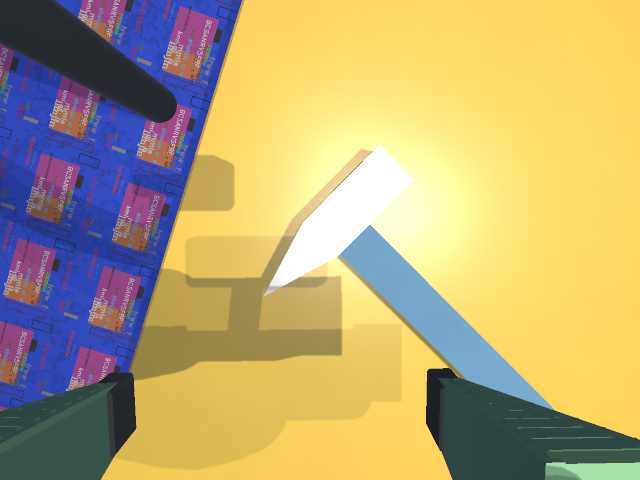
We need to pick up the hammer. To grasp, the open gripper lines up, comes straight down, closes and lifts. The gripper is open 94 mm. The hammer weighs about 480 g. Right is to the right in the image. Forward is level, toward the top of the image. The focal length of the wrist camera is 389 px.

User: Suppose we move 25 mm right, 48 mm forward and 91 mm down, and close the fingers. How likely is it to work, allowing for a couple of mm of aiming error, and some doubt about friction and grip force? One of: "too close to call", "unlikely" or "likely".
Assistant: too close to call
